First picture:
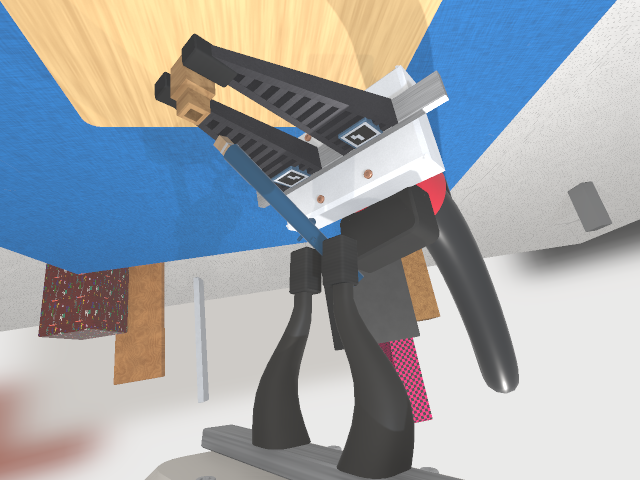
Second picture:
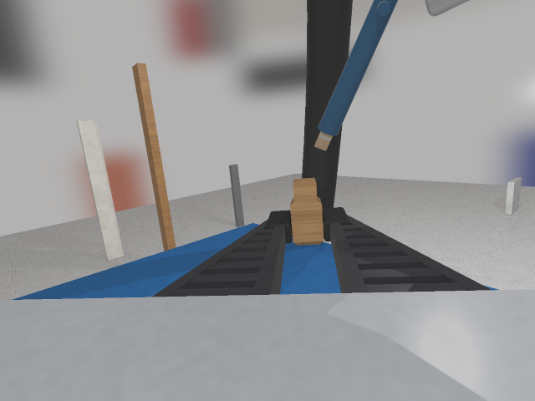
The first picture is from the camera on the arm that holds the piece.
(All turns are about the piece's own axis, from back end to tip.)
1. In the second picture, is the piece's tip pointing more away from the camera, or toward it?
Away
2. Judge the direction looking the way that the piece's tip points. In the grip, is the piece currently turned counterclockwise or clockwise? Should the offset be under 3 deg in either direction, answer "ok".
Clockwise
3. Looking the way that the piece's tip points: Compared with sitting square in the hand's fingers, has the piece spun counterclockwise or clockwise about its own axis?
Clockwise
